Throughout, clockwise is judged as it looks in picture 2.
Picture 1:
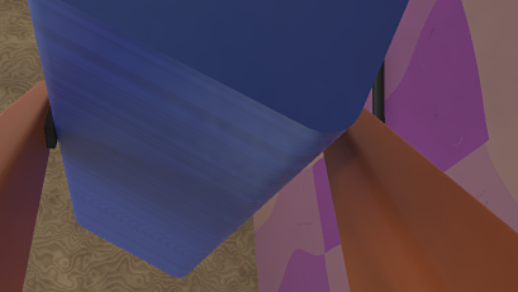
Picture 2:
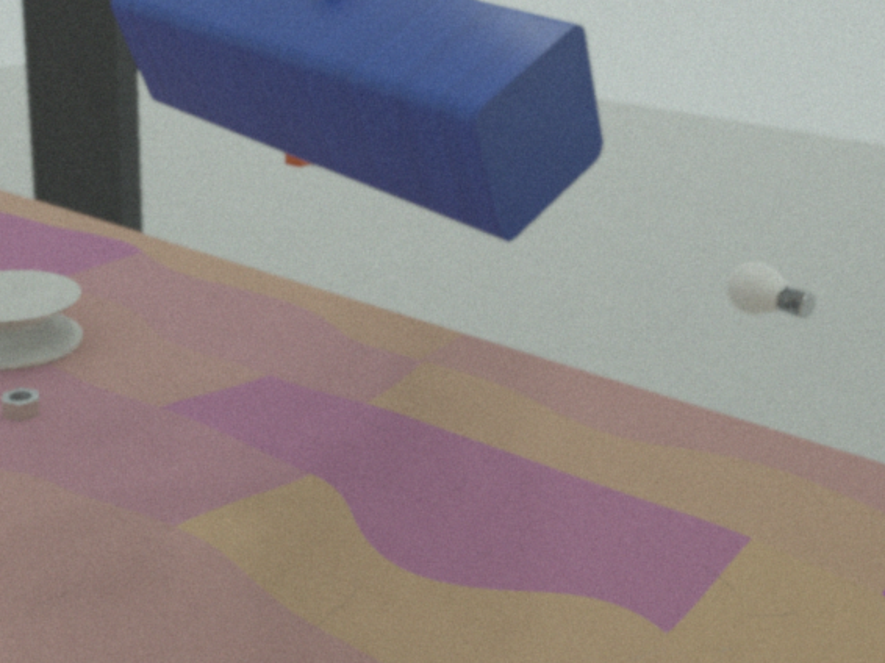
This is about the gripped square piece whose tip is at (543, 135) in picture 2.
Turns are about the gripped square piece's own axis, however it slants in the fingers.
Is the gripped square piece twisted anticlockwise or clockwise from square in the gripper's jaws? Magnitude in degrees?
anticlockwise, 27°
